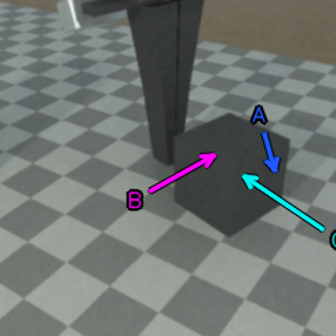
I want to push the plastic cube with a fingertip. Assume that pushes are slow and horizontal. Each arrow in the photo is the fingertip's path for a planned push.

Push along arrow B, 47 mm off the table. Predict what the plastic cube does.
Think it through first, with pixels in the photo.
The push goes from (150, 190) to (213, 155).
In the photo, it goes mostly right.
The center of mass is at (229, 172). Projected to the push's height, it's at (231, 145).
The push's line passes through the center of mass.
Pushing right, through the center of mass, slides it with almost no turn.
Answer: It slides along with almost no turn.
